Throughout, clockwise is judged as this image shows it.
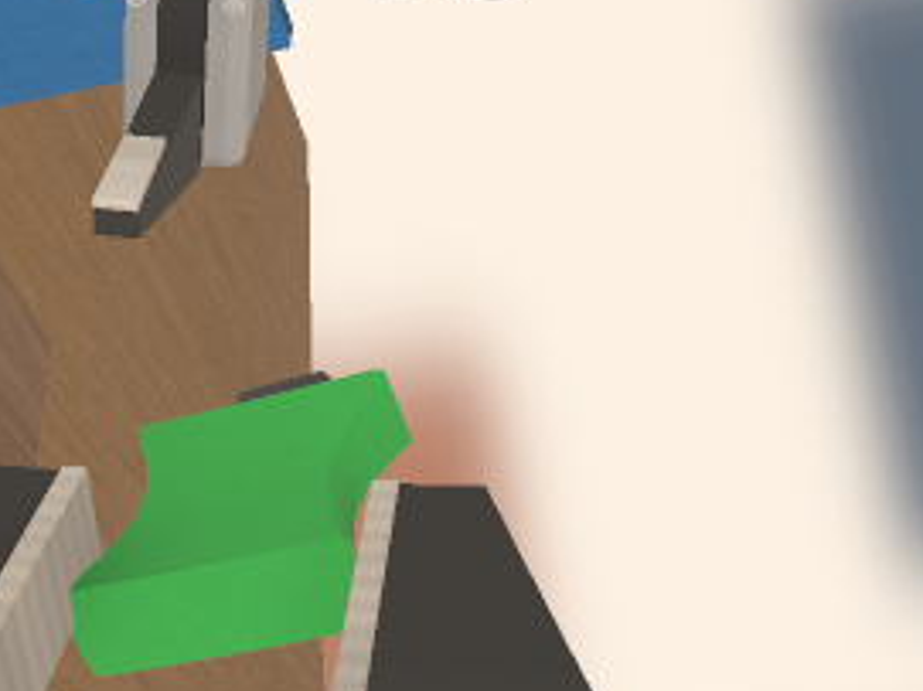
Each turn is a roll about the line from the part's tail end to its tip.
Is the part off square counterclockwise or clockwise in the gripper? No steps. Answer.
Counterclockwise
